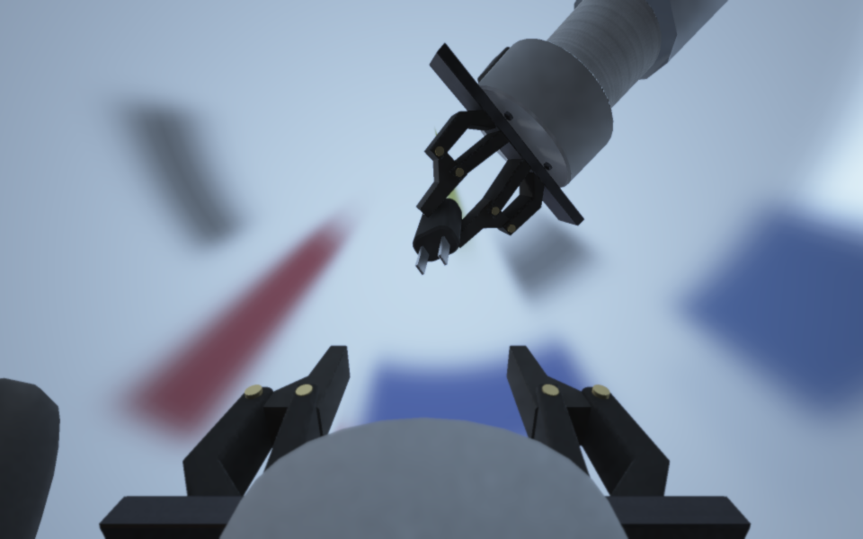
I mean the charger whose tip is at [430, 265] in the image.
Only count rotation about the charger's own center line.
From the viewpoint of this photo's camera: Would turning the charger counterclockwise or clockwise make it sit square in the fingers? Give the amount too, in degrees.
14° counterclockwise
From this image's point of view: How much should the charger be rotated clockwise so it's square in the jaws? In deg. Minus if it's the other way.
-14
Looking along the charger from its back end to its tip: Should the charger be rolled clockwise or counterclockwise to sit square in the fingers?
Clockwise
